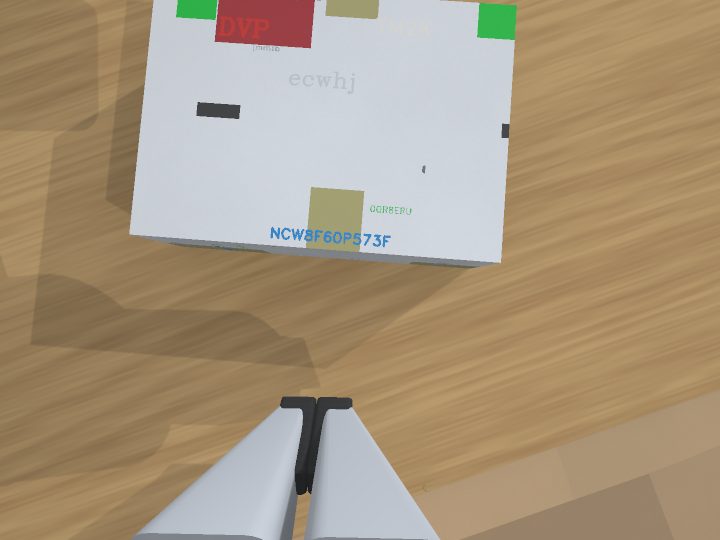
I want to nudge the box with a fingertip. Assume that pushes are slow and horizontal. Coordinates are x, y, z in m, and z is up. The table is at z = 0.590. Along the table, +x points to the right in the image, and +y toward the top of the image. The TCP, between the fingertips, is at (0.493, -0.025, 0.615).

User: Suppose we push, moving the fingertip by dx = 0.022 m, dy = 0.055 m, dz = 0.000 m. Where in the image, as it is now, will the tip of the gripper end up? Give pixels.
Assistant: (397, 210)

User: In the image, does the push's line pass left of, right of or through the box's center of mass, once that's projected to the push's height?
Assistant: Right of it

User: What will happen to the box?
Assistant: It slides, and turns counterclockwise by about 15° (seen from above).
